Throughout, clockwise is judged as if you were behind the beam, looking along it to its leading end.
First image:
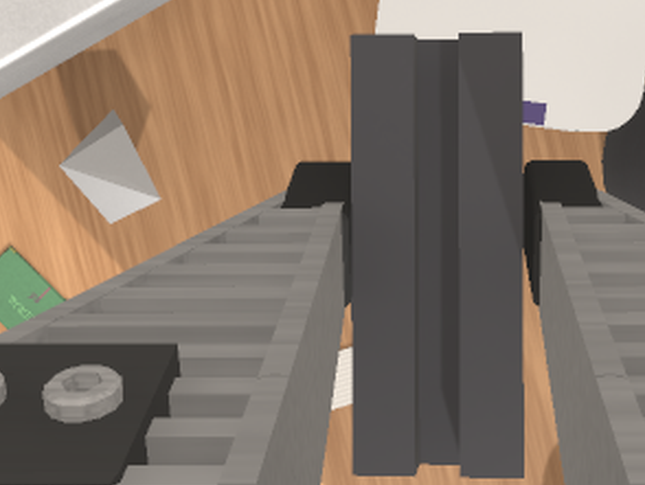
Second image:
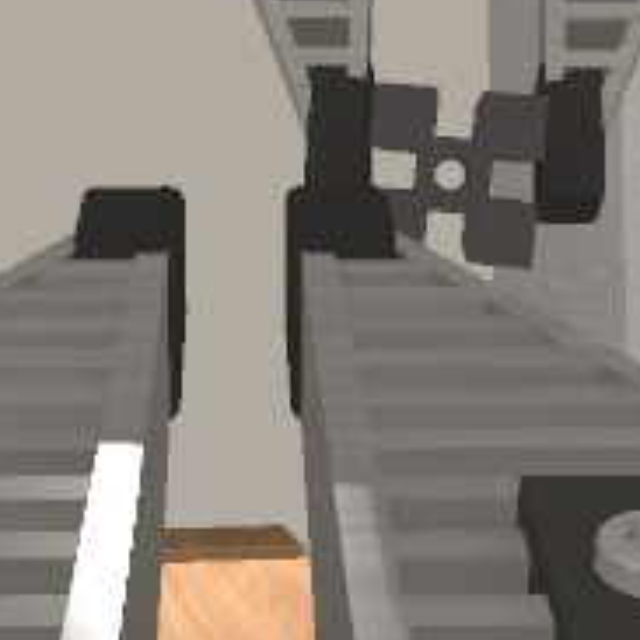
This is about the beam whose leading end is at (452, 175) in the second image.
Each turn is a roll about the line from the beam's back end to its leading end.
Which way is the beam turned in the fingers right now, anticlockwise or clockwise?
anticlockwise
